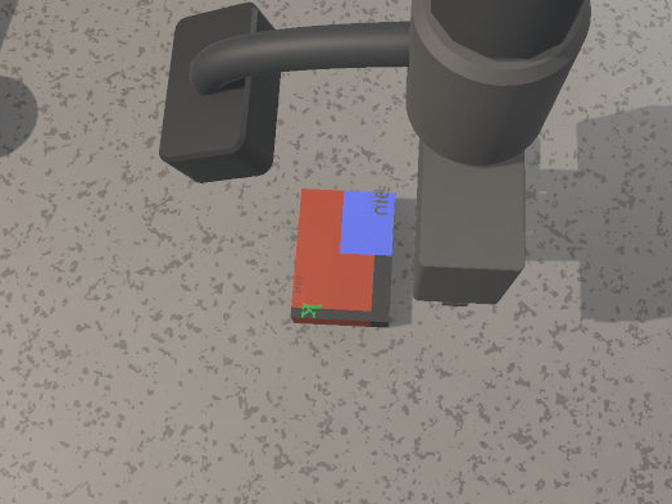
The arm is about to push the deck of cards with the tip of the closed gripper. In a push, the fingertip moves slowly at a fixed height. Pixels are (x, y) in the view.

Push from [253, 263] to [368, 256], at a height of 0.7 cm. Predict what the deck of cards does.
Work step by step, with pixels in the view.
In the view, it goes mostly right.
The center of mass is at [344, 257].
The push's line passes through the center of mass.
Pushing right, through the center of mass, slides it with almost no turn.
Answer: It slides along with almost no turn.
